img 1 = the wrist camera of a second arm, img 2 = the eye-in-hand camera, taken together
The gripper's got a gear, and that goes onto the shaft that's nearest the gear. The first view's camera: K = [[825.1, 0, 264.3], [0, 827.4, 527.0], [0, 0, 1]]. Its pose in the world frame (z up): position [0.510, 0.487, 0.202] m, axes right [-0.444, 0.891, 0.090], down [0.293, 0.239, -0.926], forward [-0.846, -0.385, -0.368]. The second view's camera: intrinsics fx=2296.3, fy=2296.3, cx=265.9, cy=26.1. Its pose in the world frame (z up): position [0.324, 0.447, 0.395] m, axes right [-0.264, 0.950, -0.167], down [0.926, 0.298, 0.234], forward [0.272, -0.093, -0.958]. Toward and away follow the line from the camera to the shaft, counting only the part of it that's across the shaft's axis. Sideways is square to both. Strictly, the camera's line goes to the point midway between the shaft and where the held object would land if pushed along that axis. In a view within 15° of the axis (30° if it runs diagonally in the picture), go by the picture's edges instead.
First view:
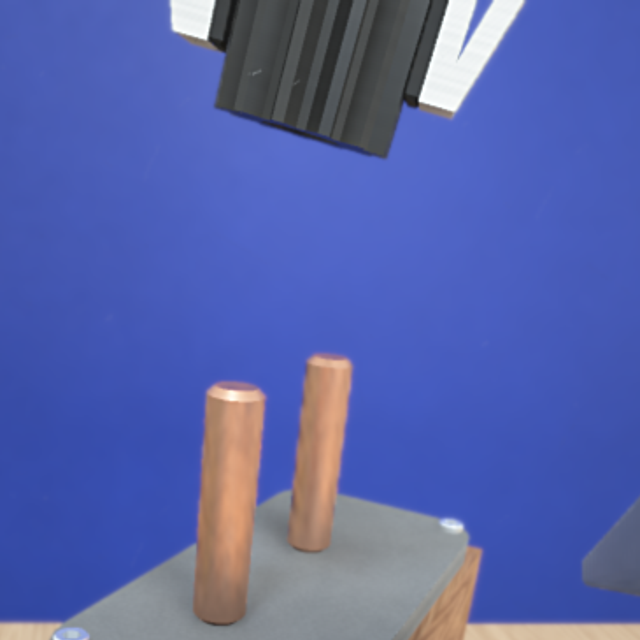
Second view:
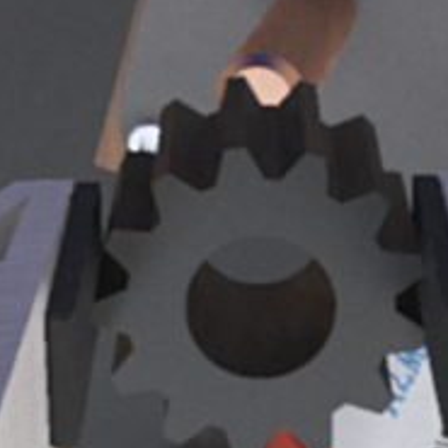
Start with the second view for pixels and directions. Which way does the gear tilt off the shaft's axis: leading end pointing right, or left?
left
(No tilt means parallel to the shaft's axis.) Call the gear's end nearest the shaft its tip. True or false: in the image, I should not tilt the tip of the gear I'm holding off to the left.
True
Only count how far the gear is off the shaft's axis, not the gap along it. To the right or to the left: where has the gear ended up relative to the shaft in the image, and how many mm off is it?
To the right, 6 mm
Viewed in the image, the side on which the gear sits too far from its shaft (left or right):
Right
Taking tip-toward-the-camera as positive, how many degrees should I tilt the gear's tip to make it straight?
5 degrees
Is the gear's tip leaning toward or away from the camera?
It's leaning away from the camera.
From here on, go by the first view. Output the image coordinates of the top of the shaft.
(236, 386)
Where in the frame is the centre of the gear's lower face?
(300, 133)
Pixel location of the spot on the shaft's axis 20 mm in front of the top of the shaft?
(247, 254)
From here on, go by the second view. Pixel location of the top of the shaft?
(258, 101)
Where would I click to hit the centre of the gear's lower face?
(258, 219)
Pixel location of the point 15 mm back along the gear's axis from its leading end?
(259, 278)
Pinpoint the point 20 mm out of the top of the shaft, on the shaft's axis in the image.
(221, 158)
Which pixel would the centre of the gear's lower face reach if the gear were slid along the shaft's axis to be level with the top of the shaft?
(321, 104)
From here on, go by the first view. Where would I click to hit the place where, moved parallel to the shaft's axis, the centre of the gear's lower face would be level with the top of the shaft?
(276, 391)
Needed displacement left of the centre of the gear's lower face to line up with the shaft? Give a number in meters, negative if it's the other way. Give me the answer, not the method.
+0.006
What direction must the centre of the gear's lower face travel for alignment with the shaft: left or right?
left
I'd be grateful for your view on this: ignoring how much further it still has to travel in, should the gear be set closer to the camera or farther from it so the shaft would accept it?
farther
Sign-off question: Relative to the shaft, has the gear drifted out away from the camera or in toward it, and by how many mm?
In toward the camera, 1 mm
